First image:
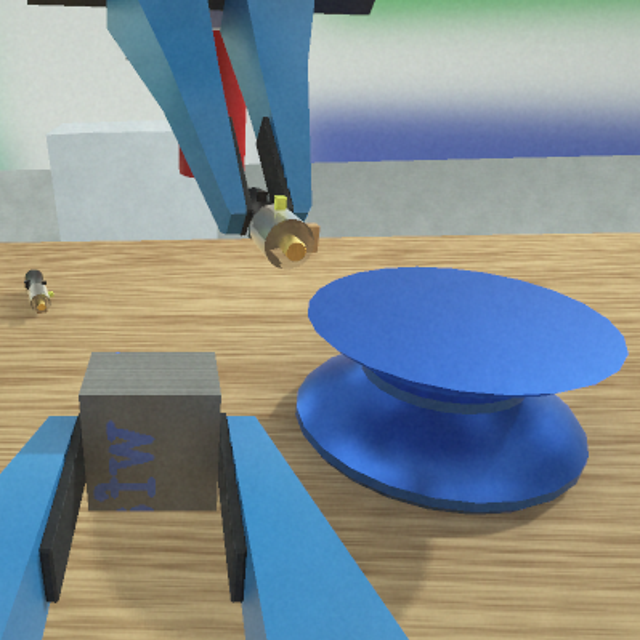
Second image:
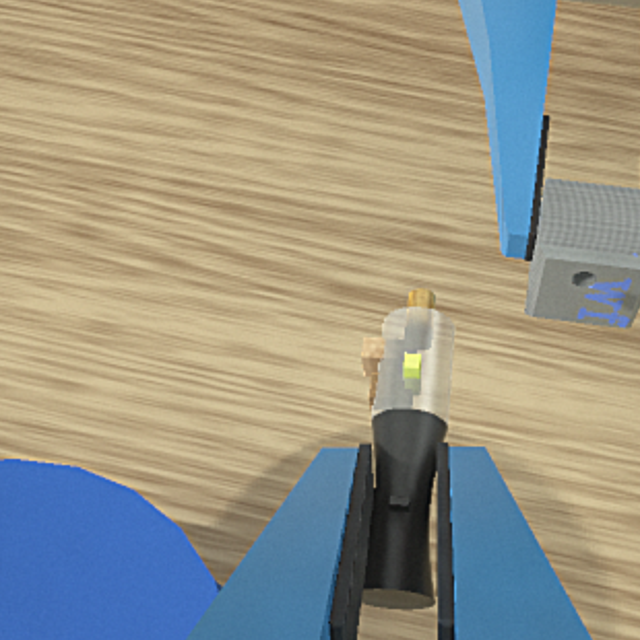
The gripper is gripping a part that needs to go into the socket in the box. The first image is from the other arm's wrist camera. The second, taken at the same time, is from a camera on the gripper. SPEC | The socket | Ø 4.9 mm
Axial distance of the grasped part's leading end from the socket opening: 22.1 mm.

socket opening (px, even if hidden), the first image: [162, 381]
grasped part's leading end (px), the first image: [296, 251]
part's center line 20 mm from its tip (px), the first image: [274, 230]
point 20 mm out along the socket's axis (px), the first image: [163, 340]
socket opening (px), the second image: [584, 279]
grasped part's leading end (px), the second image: [422, 296]
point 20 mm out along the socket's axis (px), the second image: [578, 368]
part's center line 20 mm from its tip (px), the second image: [411, 407]
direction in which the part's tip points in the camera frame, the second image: [0.07, -0.87, 0.49]
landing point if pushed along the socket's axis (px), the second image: [442, 192]
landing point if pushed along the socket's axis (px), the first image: [319, 283]

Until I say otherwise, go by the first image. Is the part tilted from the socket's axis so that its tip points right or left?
right

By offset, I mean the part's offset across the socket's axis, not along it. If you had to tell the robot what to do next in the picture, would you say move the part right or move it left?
I'd say move it left.

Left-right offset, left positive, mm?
-32.3 mm

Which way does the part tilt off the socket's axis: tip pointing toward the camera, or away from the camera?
away

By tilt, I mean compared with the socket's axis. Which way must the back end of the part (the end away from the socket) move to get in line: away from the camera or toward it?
Away from the camera

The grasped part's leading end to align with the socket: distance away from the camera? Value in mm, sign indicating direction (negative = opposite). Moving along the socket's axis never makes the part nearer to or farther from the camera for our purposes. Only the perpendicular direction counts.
11.2

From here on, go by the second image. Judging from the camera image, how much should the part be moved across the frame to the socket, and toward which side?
27.6 mm toward the right

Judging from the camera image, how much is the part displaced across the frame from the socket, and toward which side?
27.6 mm toward the left
